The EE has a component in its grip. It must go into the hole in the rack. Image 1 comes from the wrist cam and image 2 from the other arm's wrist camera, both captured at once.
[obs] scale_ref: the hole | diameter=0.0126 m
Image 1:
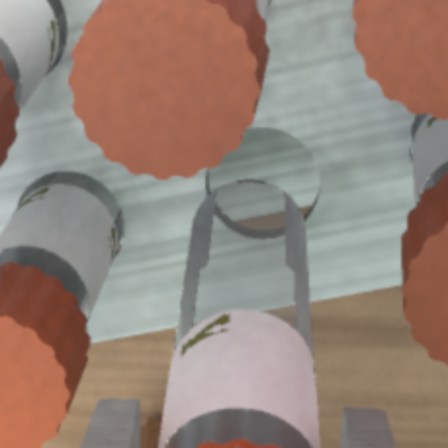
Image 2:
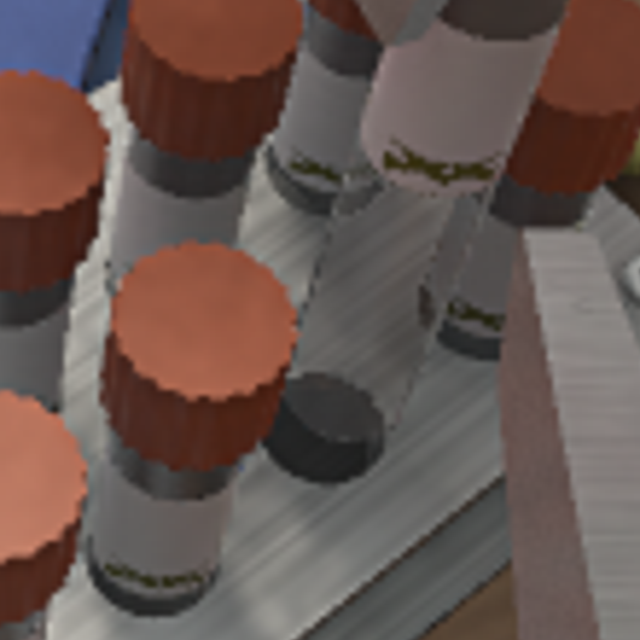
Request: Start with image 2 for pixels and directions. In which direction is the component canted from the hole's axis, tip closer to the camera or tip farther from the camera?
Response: closer

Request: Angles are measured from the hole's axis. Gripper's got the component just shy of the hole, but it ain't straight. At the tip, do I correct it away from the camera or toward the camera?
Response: Away

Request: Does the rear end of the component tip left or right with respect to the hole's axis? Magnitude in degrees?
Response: right, 1 degree

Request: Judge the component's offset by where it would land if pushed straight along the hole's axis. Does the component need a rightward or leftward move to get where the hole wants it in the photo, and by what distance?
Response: Leftward, 0.8 mm

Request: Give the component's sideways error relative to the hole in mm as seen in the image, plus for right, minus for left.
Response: +0.8 mm

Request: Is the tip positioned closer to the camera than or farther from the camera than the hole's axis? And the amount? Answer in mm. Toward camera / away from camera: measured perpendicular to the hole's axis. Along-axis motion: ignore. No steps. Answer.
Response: closer, 1.8 mm

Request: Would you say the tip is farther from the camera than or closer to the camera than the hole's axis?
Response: closer
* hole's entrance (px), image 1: [262, 184]
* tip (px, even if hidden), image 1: [248, 232]
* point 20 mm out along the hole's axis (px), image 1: [248, 254]
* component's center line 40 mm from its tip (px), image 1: [241, 400]
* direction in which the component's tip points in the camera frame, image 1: [0.07, -0.53, 0.85]
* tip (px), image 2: [342, 393]
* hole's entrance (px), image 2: [322, 428]
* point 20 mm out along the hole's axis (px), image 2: [358, 313]
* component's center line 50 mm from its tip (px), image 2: [478, 15]
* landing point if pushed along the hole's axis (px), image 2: [325, 446]
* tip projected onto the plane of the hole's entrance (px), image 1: [255, 200]
